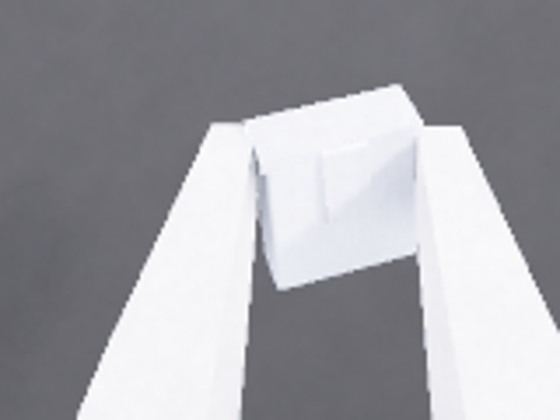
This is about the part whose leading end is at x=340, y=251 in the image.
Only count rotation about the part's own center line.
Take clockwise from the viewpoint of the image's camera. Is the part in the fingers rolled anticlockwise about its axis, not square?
Yes
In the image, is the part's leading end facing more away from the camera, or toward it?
Away
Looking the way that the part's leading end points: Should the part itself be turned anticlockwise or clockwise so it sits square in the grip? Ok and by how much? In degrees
Clockwise, 18°
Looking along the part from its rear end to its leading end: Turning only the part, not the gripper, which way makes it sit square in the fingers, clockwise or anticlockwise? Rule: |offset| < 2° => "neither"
Clockwise
